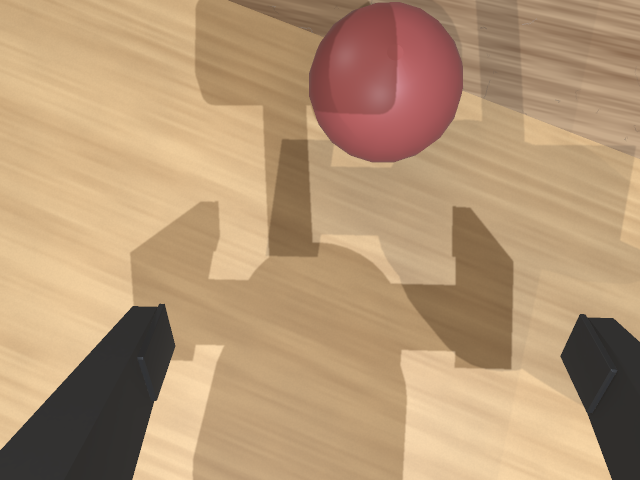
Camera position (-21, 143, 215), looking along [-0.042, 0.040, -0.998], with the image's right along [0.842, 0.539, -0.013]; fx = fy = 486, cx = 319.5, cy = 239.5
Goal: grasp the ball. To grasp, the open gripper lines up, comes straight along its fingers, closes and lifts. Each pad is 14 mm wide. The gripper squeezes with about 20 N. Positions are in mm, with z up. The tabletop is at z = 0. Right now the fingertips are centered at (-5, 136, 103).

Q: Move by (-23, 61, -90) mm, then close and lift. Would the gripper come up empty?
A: Yes
